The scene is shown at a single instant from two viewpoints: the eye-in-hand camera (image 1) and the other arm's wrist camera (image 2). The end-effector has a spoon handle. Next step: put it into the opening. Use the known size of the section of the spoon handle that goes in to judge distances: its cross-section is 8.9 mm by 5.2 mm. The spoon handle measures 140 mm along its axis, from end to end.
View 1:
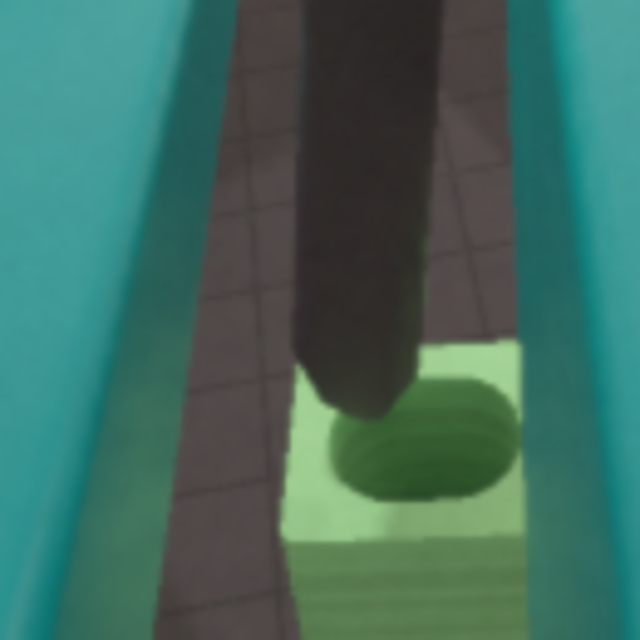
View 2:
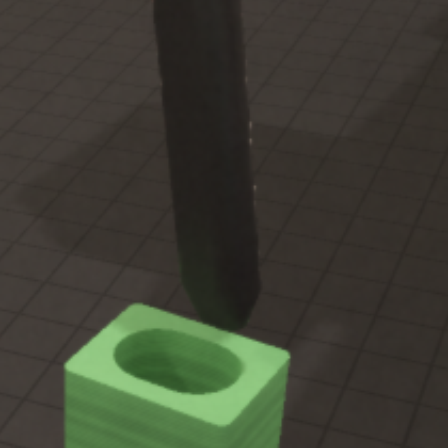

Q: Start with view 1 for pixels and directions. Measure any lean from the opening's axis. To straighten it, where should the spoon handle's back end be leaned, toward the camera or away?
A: It should be leaned away from the camera.

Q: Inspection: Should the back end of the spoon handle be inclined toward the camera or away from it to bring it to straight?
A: The back end should be inclined 2° away from the camera.

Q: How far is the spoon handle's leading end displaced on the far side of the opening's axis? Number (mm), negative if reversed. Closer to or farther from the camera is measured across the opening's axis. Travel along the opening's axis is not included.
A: 0

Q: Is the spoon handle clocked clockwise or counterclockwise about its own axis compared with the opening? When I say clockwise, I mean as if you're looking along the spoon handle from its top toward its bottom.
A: clockwise

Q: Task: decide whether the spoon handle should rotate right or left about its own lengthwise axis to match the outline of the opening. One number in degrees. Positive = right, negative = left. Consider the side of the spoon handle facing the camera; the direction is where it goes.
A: 21

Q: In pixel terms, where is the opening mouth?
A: [424, 436]

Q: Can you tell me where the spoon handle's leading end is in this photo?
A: [353, 395]

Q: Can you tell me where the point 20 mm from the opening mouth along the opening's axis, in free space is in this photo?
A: [389, 212]

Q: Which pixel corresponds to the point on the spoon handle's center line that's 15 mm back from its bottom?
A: [361, 225]

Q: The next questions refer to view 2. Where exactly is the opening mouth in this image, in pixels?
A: [177, 360]

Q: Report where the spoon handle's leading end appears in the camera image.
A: [223, 320]

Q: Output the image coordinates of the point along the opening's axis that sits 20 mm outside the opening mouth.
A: [187, 184]

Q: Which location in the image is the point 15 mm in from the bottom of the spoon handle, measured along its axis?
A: [211, 178]

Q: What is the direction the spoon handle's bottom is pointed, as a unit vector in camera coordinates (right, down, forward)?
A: [0.17, 0.85, 0.49]

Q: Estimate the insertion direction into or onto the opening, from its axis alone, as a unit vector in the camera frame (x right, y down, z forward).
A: [0.04, 0.81, 0.59]

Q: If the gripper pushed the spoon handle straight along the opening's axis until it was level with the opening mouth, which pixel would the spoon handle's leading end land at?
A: [219, 366]

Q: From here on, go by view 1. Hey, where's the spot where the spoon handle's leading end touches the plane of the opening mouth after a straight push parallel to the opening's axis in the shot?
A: [363, 455]

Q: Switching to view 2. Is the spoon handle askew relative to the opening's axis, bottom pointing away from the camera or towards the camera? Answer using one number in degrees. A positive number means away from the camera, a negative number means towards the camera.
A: -5

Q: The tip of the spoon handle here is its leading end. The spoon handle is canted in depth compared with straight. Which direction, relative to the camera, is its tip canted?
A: Toward the camera
